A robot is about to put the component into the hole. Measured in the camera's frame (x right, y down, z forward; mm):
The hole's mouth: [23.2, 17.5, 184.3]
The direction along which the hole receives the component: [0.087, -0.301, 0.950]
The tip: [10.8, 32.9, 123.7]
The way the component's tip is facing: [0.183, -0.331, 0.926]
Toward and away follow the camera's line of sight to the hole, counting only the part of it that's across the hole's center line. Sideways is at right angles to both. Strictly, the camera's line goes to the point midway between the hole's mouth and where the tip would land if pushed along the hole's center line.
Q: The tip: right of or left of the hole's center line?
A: left
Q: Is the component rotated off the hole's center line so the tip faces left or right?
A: right
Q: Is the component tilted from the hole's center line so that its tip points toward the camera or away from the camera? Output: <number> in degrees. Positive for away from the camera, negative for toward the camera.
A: -2
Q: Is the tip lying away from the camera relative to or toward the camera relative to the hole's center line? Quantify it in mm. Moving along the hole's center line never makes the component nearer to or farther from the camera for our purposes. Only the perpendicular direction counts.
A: toward, 4.1 mm
